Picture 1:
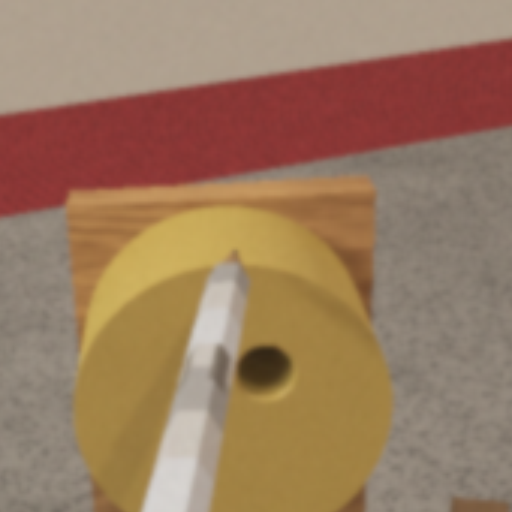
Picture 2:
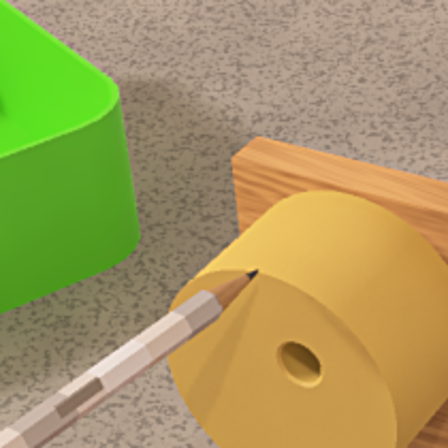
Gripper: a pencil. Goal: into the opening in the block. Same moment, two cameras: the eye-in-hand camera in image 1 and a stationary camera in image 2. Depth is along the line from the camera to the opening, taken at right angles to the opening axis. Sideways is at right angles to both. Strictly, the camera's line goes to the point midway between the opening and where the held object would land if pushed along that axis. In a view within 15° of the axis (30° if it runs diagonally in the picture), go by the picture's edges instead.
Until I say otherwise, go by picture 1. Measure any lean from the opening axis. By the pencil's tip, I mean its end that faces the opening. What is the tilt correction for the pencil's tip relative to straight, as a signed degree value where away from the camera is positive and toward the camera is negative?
-2°
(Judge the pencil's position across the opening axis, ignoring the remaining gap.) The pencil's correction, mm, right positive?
2 mm
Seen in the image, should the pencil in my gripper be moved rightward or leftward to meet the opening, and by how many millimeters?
Rightward, 2 mm
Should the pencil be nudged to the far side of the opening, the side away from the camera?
Yes
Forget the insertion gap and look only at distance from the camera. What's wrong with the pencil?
Too close to the camera.
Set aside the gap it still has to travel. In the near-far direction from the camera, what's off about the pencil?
It's too near the camera.
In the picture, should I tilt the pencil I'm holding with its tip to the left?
Yes
